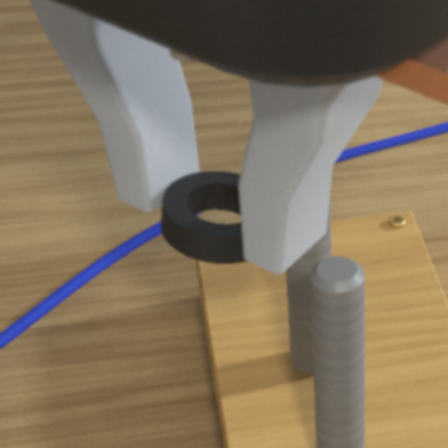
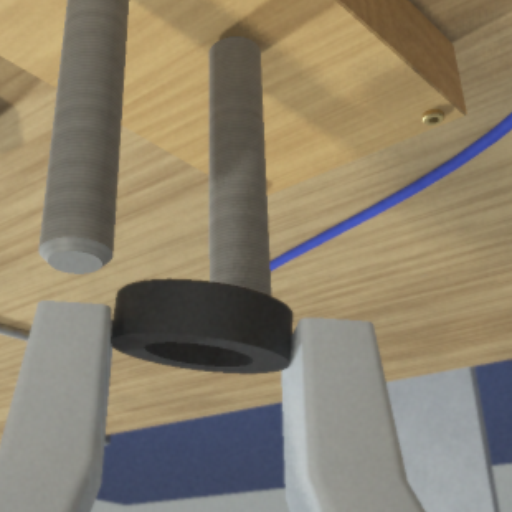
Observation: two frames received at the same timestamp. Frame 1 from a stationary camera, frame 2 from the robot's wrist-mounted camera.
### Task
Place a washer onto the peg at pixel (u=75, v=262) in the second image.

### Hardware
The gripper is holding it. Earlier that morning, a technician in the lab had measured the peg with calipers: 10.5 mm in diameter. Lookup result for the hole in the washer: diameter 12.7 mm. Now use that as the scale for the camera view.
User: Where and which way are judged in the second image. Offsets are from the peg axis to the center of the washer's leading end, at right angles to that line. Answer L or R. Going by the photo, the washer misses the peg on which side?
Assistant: R
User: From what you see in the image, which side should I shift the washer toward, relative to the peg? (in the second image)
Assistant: The left
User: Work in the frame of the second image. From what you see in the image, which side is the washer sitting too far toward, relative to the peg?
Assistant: The right
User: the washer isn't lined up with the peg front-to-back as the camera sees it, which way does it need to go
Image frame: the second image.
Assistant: back, away from the camera
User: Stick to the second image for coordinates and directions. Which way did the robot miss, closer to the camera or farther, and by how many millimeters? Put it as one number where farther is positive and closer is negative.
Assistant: -13.0 mm
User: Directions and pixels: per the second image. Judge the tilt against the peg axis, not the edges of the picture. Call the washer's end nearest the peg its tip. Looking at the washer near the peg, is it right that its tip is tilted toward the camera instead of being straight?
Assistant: Yes
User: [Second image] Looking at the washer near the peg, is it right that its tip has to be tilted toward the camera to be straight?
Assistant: No
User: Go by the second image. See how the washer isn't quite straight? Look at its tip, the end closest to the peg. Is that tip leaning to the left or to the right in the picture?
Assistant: Right
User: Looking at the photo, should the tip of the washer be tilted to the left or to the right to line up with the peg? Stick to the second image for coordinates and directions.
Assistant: To the left.
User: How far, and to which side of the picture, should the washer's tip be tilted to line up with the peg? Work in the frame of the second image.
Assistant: 5° to the left
